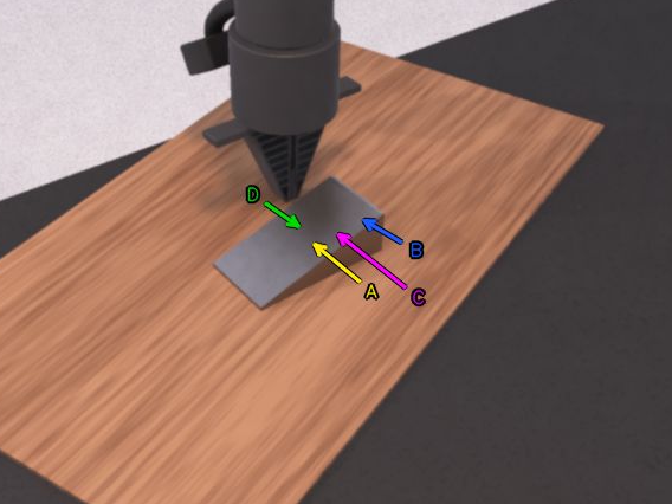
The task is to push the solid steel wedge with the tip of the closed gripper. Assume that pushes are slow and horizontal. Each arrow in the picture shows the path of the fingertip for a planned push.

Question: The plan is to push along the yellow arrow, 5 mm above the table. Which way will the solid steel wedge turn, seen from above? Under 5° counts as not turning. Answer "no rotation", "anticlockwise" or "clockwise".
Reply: no rotation
